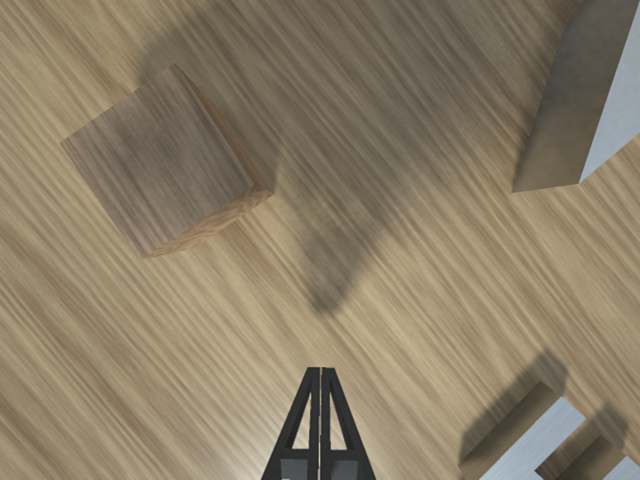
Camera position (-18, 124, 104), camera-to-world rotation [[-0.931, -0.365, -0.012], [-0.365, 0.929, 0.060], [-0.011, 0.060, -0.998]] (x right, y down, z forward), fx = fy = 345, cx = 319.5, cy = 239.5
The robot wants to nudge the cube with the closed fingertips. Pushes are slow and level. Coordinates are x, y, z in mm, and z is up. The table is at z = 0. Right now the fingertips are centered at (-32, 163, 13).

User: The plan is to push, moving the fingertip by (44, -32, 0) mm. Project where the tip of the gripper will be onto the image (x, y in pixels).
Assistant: (210, 204)

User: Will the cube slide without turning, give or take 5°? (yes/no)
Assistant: yes
